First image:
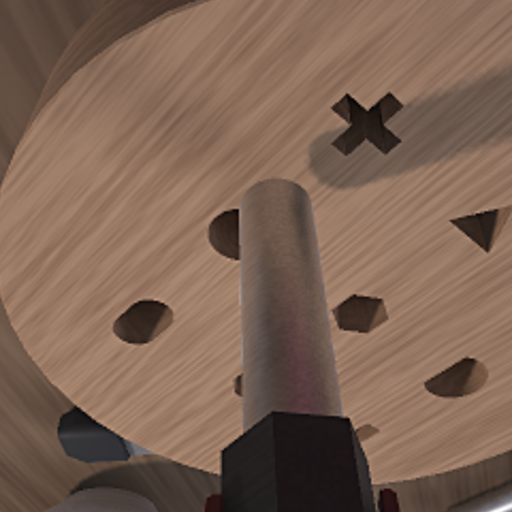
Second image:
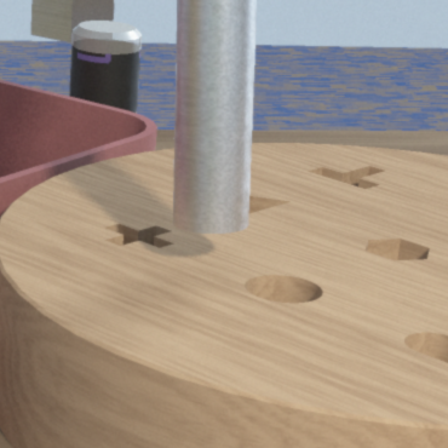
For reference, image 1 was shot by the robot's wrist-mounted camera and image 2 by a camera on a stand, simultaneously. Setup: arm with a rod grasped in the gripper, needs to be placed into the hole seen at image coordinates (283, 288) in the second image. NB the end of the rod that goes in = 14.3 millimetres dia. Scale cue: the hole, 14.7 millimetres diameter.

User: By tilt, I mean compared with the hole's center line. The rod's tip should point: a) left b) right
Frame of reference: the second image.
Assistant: a
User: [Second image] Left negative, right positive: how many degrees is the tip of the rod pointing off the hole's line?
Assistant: 3°
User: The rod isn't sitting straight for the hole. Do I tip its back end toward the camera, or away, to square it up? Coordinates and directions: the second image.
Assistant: Toward
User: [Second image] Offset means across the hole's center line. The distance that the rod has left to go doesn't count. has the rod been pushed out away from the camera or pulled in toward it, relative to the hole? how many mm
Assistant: pushed out away from the camera, 6.4 mm
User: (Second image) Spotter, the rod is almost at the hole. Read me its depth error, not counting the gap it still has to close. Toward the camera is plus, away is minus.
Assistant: -6.4 mm
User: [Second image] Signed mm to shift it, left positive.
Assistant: -14.8 mm
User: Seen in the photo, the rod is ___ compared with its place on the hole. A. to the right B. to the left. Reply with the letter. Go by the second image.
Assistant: B
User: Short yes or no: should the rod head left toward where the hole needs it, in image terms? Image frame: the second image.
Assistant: No
